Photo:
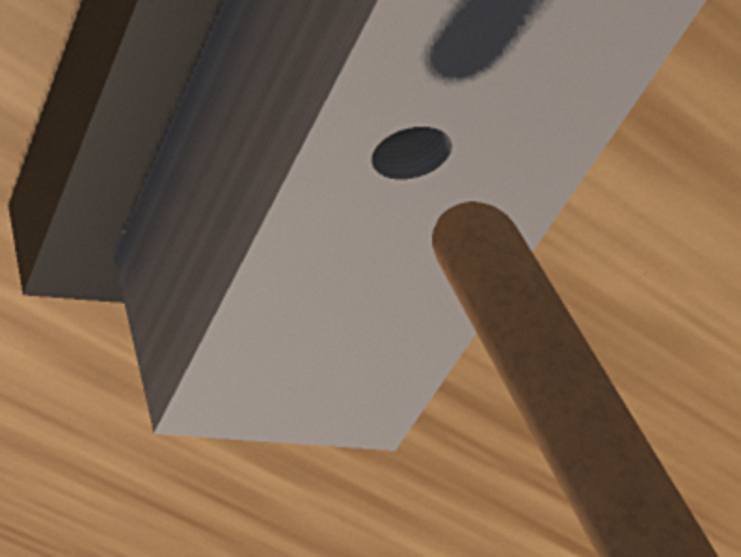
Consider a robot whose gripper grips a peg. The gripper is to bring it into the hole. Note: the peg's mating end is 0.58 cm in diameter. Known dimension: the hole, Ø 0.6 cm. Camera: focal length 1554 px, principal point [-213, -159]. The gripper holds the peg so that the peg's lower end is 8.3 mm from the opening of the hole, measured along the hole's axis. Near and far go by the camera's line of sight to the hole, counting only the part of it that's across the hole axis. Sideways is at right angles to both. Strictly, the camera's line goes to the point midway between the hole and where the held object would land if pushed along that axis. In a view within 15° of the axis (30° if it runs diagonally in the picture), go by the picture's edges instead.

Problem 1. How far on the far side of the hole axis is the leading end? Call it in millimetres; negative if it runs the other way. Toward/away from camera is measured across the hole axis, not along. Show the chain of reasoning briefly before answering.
Leading end at [458, 213], hole at [411, 153]
Gap along the axis ≈ 8.3 mm
Pushed straight in, it lands at [418, 124]
Its miss has a component of 24.7 px closer to the camera
Scale that way ≈ 8.56 px/mm
Offset = 24.7 / 8.56 = 2.9 mm
Final answer: -2.9
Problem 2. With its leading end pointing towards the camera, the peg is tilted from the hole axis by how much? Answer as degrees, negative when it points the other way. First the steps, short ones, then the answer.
If it were straight, the peg would be seen about 55° from end-on
It's seen about 55° from end-on
Its back end leans 55 - 55 = 0°
Final answer: 0
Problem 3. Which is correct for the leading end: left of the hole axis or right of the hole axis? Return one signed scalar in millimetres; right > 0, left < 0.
1.3
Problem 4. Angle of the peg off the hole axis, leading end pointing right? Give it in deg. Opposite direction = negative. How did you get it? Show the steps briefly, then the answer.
Leading end at [458, 213]
20 mm back along its center line: [605, 467]
If it were straight, that would be at [579, 477]
The difference has a component of 28.9 px right
At about 17.6 px/mm, that's 28.9 / 17.6 = 1.6 mm
Its back end leans asin(1.6 / 20) = 5° that way, so its leading end points left
Final answer: -5
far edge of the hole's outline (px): [421, 176]
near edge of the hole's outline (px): [400, 130]
